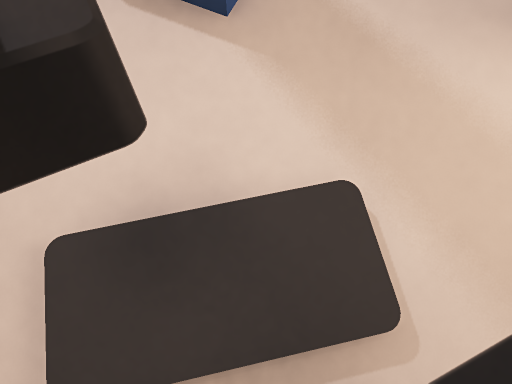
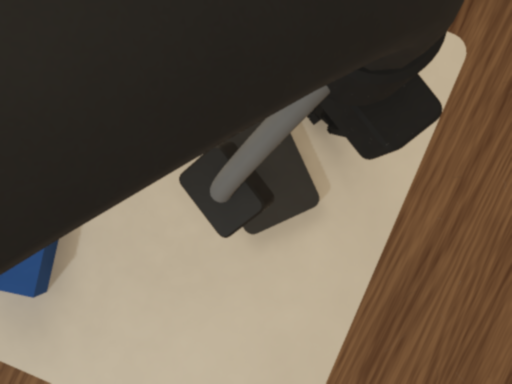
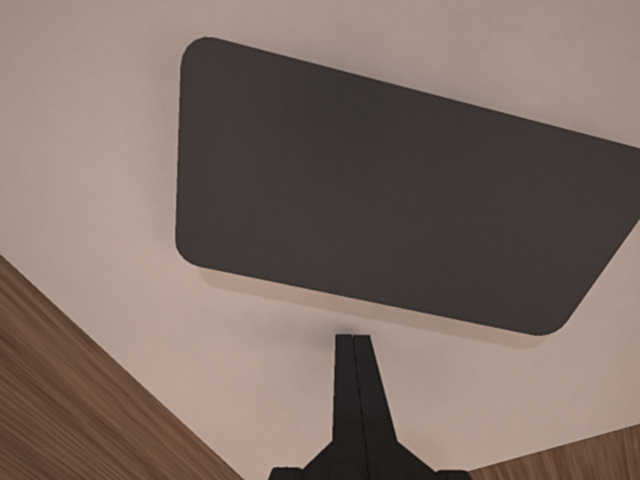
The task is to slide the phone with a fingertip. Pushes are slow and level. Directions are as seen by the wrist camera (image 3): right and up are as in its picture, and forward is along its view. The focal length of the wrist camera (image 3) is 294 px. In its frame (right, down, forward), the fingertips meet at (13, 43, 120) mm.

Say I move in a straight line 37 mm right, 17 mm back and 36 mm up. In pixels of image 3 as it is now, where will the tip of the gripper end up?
(461, 261)

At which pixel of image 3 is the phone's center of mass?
(401, 211)

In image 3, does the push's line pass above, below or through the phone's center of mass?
Below it

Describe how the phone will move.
It slides, and turns counterclockwise by about 20° (seen from above).

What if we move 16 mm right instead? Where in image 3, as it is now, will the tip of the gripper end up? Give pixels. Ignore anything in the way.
(391, 346)
